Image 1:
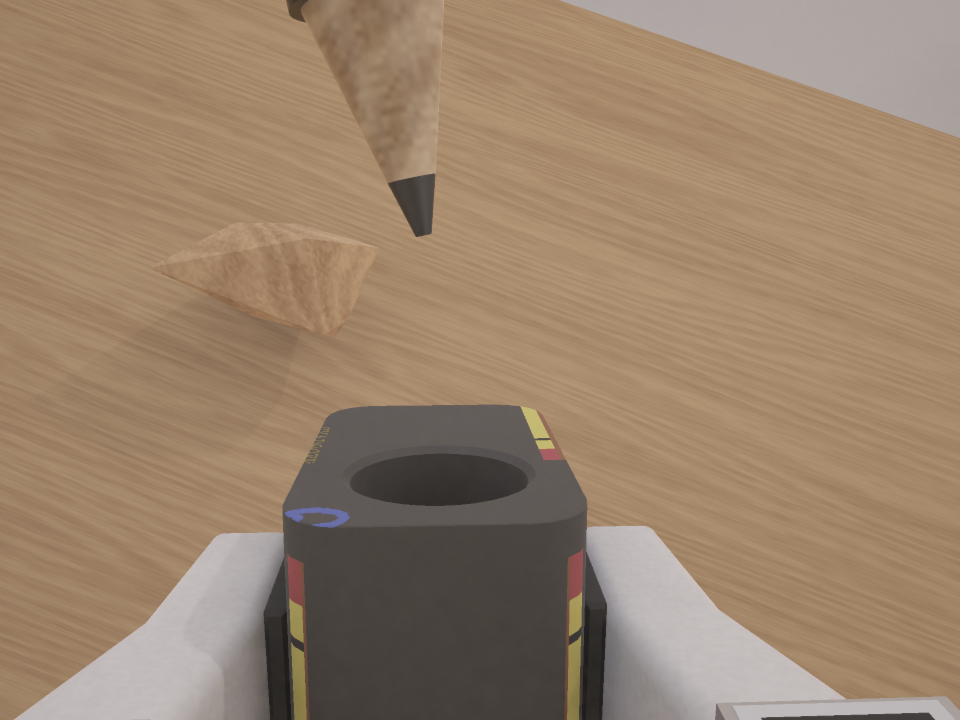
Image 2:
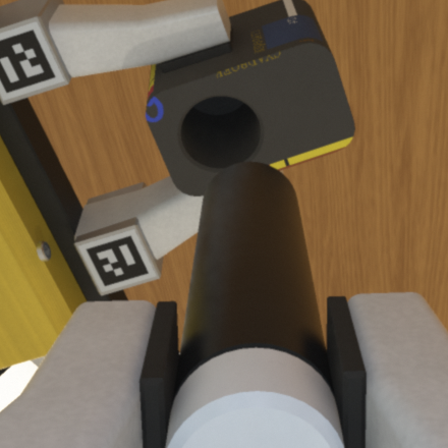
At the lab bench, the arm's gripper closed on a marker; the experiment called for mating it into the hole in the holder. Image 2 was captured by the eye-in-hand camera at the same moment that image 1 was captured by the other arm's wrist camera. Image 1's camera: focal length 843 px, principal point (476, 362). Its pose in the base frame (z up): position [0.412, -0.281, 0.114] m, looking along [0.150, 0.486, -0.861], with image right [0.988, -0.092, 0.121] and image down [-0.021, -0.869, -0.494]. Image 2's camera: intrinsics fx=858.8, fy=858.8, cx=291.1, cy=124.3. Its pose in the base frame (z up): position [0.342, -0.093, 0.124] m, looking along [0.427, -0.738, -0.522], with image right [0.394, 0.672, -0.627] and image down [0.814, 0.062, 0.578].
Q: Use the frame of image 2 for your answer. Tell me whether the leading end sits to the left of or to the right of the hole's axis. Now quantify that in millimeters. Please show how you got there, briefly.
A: Leading end at (249, 169), hole at (221, 134)
Gap along the axis ≈ 23.9 mm
Pushed straight in, it lands at (242, 121)
Its miss has a component of 23.0 px to the right
Scale that way ≈ 4.4 px/mm
Offset = 23.0 / 4.4 = 5.2 mm
So: Right, 5.2 mm

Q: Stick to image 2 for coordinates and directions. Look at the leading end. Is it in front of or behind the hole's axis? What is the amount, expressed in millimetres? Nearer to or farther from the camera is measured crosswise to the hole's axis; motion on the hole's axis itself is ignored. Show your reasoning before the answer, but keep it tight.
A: Image 2: leading end at (249, 169), hole at (221, 134)
Image 1: leading end at (423, 235), hole at (439, 472)
Let g be the gap along the axis, d the offset away from image 2's camera, and s the offset to the right in image 2
s ≈ 5.2 mm
In image 2 it looks 7.6 mm out along the axis: 0.43 g + 0.9 d - 0.03 s = 7.6
In image 1 it looks 24.5 mm out along the axis: 0.95 g - 0.07 d + 0.3 s = 24.5
Solving: g = 23.9 mm, d = -2.8 mm
So: In front, 2.8 mm

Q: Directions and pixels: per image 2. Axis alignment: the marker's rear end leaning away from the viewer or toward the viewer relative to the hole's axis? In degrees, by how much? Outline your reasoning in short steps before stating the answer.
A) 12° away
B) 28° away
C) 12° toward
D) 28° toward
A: If it were straight, the marker would be seen about 28° from end-on
It's seen about 16° from end-on
Its rear end leans 28 - 16 = 12° toward the viewer, so its leading end points away from the viewer
So: C

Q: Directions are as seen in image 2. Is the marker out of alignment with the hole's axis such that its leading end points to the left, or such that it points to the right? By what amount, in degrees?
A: Right, 2°
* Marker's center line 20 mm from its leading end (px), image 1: (381, 37)
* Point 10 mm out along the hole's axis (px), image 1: (438, 377)
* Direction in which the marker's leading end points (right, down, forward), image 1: [0.20, 0.96, 0.18]
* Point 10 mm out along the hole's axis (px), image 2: (222, 153)
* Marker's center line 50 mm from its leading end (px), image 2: (251, 266)
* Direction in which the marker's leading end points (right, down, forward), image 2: [-0.05, -0.23, 0.97]
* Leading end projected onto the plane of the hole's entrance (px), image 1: (426, 456)
